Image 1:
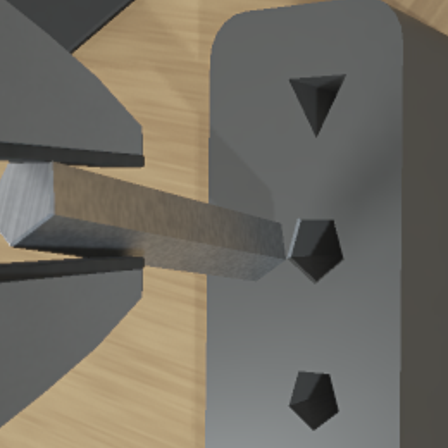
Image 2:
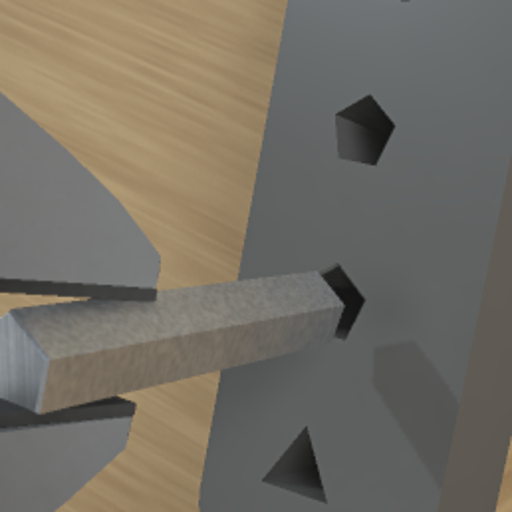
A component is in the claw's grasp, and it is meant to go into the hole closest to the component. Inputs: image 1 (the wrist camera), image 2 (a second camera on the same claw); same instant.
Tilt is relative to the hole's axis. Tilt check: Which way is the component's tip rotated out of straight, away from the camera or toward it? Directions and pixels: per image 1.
The tip is rotated 5° away from the camera.
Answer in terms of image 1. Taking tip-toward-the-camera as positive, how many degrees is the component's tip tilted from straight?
-5 degrees
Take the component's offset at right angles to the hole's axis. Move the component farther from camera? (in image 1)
No
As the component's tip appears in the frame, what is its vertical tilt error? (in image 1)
Tip tilted down
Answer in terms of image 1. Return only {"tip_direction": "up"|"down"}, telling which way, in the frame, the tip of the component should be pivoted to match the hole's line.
{"tip_direction": "up"}
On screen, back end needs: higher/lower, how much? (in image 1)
Lower, 10°
